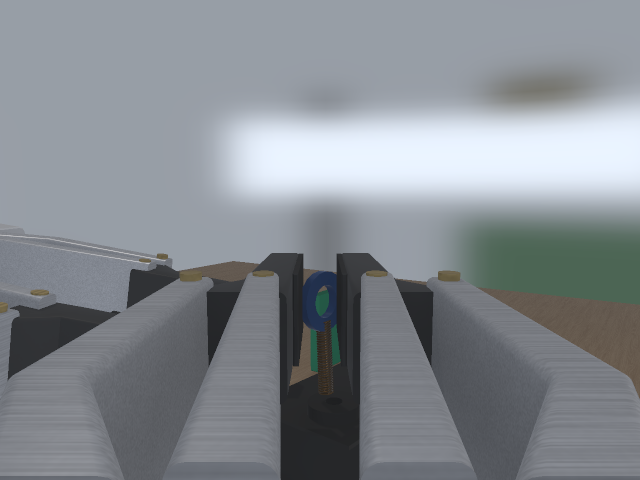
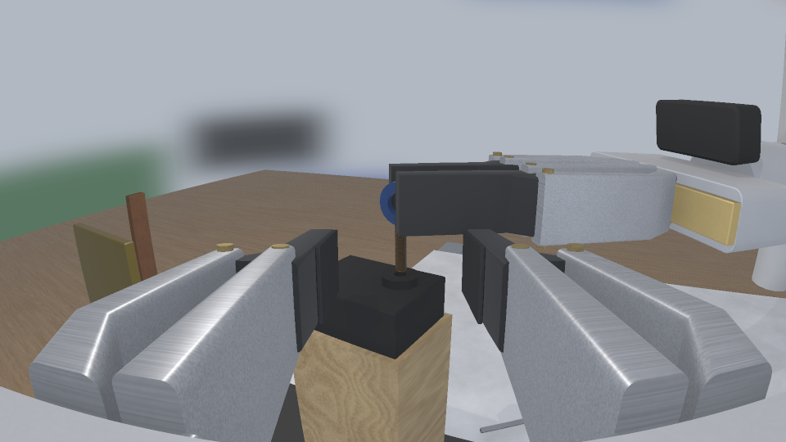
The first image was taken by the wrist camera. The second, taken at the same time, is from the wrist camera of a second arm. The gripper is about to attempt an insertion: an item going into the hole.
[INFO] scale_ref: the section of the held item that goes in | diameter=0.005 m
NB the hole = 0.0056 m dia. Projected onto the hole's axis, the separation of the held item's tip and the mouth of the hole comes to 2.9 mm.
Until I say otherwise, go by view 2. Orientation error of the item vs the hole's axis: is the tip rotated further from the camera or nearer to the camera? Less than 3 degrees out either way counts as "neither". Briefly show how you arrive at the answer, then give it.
Tip at [401, 269]
10 mm back along its center line: [400, 248]
If it were straight, that would be at [401, 248]
The difference has a component of 0.3 px nearer to the camera
At about 0.78 px/mm, that's 0.3 / 0.78 = 0.4 mm
Its top leans asin(0.4 / 10) = 2° that way, so its tip points further from the camera
So: neither

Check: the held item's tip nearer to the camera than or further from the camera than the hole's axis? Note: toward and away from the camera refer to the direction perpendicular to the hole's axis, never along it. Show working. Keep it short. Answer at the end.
View 2: tip at [401, 269], hole at [400, 273]
View 1: tip at [326, 392], hole at [333, 401]
Let g be the gap along the axis, d the offset away from view 2's camera, and s the offset to the right in view 2
s ≈ 0.4 mm
In view 2 it looks 1.7 mm out along the axis: 0.92 g + 0.39 d = 1.7
In view 1 it looks -2.5 mm across the axis (right is positive): 0.99 d - 0.12 s = -2.5
Solving: g = 2.9 mm, d = -2.5 mm
So: nearer

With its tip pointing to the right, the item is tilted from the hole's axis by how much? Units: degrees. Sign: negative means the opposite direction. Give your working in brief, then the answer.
Tip at [401, 269]
10 mm back along its center line: [400, 248]
If it were straight, that would be at [401, 248]
The difference has a component of 0.3 px to the left
At about 2.35 px/mm, that's 0.3 / 2.35 = 0.1 mm
Its top leans asin(0.1 / 10) = 1° that way, so its tip points to the right
So: 1
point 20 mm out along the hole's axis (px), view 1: [333, 340]
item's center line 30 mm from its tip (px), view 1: [322, 299]
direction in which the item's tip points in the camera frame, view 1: [0.04, 1.00, 0.09]
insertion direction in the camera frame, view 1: [0.01, 0.99, 0.11]
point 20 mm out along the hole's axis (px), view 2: [400, 230]
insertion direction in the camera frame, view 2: [0.00, 0.96, 0.27]
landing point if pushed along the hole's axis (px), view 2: [401, 276]
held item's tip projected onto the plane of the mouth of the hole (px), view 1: [326, 401]

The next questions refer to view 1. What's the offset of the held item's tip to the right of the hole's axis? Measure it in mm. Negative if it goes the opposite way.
-2.5

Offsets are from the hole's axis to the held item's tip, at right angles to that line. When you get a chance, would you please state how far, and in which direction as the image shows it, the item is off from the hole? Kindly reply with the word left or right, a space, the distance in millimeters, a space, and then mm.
left 2.5 mm
